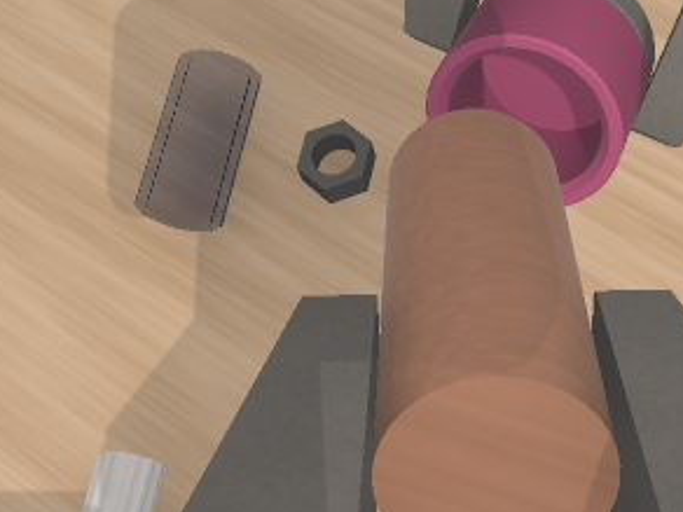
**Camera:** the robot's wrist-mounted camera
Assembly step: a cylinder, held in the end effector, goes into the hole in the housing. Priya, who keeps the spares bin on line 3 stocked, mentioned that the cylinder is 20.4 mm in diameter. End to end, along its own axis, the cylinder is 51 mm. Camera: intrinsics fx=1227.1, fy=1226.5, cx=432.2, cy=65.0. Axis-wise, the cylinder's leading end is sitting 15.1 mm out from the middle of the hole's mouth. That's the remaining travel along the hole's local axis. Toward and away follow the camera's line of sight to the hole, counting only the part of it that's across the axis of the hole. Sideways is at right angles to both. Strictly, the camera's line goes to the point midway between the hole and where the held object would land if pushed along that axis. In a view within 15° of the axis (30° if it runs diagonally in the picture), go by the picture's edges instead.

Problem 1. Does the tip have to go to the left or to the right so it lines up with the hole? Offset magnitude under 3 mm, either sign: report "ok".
ok
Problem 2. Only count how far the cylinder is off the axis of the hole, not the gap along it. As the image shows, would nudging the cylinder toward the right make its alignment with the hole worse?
No
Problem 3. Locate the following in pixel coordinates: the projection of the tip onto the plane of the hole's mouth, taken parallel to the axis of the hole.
(507, 121)
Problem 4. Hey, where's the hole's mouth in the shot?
(521, 126)
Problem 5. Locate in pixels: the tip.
(473, 185)
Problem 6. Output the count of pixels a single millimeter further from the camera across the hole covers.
6.3
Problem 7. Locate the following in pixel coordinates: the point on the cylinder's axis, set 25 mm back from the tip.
(482, 302)
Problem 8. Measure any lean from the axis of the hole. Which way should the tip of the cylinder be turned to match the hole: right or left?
Right
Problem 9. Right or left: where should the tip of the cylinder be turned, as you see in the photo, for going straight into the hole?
right
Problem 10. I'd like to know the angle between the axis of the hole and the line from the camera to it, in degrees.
36°
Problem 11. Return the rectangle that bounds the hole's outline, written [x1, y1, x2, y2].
[445, 56, 599, 193]
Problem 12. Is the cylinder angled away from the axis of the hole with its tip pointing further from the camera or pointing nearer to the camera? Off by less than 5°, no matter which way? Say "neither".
Further
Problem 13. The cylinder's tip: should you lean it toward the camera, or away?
toward
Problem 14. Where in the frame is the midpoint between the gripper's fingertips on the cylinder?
(485, 337)
